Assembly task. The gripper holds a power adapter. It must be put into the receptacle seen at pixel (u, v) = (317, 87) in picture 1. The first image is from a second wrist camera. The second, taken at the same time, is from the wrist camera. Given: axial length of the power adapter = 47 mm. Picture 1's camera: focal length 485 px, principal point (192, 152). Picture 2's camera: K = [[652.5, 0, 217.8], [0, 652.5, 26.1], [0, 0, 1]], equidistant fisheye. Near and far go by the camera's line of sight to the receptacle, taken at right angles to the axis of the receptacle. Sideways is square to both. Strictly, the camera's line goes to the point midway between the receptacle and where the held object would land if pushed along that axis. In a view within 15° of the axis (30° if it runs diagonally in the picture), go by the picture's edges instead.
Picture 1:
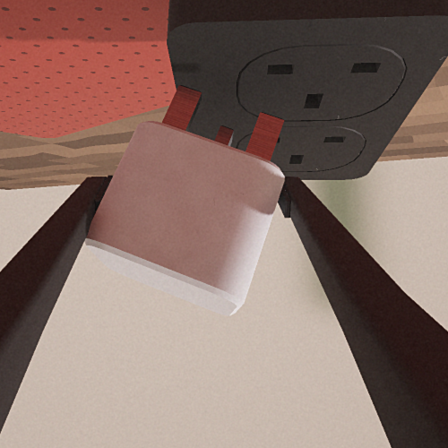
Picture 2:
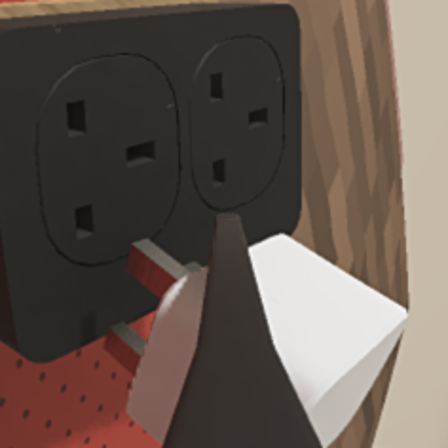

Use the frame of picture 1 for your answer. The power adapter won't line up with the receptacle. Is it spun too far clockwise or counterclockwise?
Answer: It's spun 4° too far clockwise.

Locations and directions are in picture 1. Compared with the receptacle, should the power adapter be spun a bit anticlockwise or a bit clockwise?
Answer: anticlockwise

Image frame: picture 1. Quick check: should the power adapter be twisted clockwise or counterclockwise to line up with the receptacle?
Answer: counterclockwise

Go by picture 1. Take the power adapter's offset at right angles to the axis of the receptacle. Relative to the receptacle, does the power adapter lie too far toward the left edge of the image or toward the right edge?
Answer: It lies too far toward the left edge.

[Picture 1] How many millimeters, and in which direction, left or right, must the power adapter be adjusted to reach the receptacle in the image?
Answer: 24.7 mm, right

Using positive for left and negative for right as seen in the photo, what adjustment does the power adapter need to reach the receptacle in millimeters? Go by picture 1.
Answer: -24.7 mm

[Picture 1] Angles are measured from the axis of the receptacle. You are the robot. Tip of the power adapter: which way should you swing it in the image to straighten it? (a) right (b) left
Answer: b

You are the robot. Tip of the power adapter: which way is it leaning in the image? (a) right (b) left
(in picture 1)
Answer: a
